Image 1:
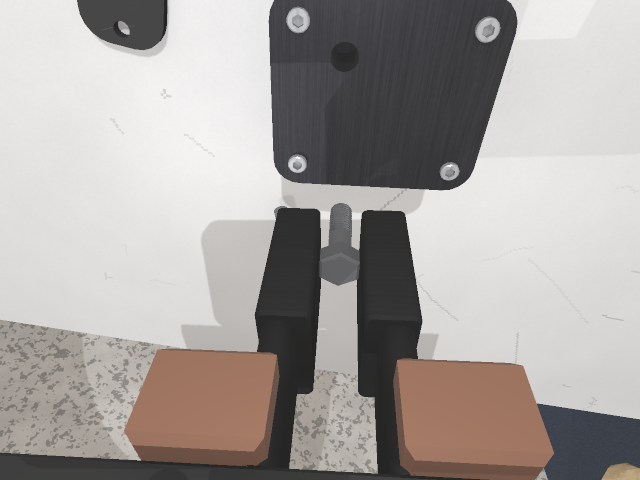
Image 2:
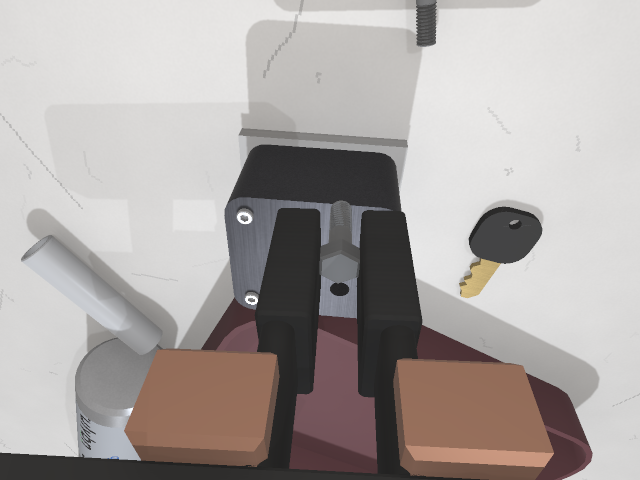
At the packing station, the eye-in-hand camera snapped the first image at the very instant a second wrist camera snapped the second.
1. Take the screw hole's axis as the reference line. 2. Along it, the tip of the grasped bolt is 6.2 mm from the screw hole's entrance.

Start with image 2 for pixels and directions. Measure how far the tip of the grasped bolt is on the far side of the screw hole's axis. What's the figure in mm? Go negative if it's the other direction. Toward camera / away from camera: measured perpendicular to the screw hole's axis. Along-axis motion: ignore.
-32.2
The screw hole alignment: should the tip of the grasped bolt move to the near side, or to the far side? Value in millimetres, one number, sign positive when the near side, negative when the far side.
-32.2
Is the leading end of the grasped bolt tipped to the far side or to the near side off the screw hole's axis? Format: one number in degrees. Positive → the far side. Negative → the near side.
-0.7
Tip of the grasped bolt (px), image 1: (341, 211)
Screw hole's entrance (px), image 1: (344, 57)
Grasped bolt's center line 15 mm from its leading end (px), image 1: (339, 254)
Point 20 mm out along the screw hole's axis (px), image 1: (345, 98)
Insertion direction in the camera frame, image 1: [0.03, -0.65, 0.76]
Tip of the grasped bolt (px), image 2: (341, 208)
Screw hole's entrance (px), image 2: (339, 289)
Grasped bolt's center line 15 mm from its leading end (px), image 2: (339, 252)
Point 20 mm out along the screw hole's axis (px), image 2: (336, 346)
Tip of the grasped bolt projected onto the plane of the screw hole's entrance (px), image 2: (342, 194)
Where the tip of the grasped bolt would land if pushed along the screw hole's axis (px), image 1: (340, 195)
